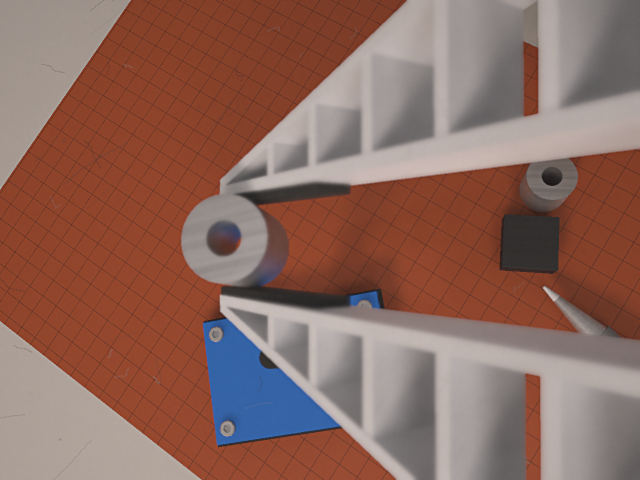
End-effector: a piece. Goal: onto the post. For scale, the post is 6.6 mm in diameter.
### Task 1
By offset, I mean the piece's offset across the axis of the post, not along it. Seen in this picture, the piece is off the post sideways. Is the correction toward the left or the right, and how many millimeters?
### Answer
Toward the left, 7.2 mm
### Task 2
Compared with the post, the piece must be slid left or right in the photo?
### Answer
Left
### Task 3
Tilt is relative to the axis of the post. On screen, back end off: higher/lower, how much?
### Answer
Lower, 4°
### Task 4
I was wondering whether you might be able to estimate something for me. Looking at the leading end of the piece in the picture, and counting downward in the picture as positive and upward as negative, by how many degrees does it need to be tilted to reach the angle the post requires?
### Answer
+4°
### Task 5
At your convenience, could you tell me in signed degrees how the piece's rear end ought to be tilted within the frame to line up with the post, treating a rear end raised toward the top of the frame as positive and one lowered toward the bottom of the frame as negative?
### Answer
+4°
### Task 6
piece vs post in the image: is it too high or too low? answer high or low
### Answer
high
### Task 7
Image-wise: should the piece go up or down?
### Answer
Down
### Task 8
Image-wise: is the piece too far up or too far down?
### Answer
Too far up
